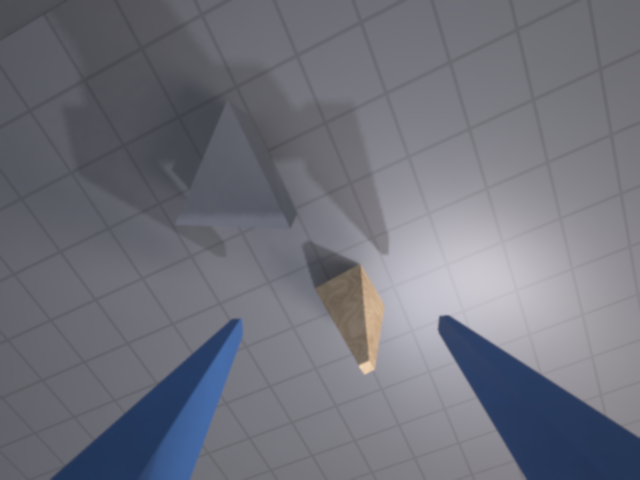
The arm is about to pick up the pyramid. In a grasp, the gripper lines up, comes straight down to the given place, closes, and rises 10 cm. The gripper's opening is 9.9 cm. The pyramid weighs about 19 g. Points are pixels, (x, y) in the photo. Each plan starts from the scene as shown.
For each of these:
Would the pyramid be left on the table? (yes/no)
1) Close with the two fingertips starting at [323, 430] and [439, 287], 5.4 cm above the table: yes
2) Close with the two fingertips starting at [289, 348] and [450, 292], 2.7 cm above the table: no
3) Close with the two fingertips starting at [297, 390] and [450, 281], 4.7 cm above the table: no
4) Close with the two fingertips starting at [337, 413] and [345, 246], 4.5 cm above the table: yes
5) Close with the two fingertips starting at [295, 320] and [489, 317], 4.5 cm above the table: yes
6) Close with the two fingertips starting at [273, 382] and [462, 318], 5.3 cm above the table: no
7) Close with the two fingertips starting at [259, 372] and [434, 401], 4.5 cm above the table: yes
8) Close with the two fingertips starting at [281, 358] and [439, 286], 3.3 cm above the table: no
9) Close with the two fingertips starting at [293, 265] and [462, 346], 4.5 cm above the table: yes
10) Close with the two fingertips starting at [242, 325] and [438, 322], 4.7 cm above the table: yes
